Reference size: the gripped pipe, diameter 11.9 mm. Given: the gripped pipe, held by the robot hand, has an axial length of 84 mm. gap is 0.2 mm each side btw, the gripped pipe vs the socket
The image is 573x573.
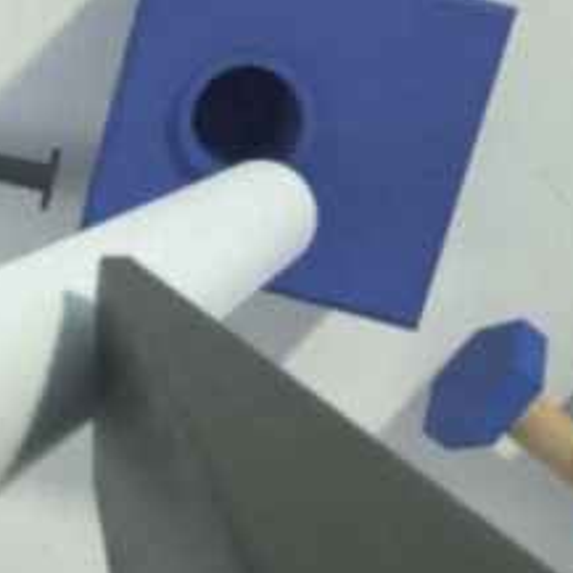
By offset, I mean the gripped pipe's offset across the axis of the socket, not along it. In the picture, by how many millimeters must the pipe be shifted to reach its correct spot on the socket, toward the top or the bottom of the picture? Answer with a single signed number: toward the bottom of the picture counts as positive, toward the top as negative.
-9.9 mm
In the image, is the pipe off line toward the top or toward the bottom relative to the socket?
Toward the bottom
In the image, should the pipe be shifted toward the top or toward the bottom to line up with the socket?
Toward the top
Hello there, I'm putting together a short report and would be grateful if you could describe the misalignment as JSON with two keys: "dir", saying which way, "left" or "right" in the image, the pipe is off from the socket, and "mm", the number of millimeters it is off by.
{"dir": "right", "mm": 1.4}
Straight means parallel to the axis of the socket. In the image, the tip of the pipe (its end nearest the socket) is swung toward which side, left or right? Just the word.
right
